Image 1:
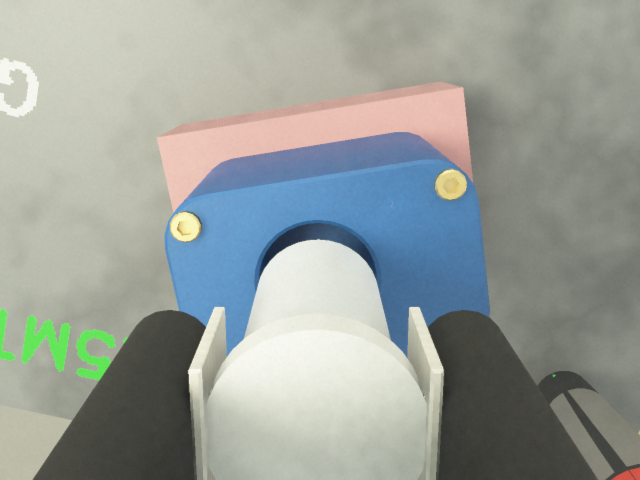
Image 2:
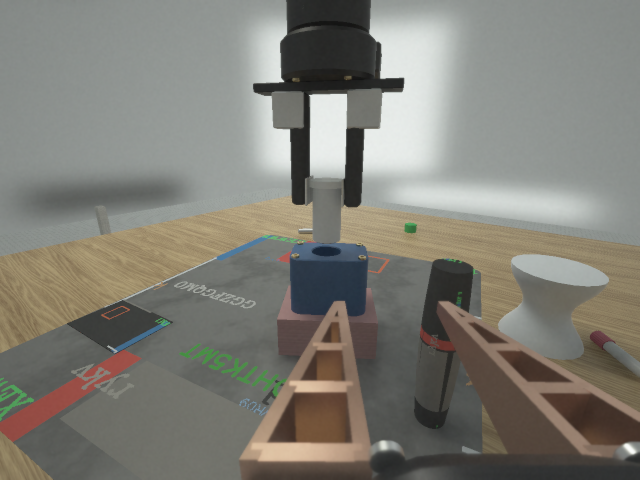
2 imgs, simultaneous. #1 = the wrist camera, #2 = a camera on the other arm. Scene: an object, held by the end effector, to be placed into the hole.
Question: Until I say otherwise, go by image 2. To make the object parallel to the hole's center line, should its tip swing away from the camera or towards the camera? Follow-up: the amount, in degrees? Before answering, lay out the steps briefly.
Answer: If it were straight, the object would be seen about 72° from end-on
It's seen about 72° from end-on
Its rear end leans 72 - 72 = 0°
Answer: 0°

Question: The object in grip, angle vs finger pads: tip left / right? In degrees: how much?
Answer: 0°
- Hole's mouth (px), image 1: [317, 281]
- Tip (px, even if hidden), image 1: [317, 296]
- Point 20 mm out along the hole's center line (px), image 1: [317, 318]
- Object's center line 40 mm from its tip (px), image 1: [316, 398]
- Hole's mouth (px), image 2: [326, 250]
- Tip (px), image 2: [326, 239]
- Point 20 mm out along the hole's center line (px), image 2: [326, 227]
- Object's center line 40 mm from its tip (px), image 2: [327, 191]
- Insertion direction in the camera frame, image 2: [-0.01, 0.95, 0.32]
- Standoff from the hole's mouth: 9.5 mm
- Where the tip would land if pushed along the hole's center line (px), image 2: [326, 250]
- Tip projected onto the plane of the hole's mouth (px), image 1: [317, 280]
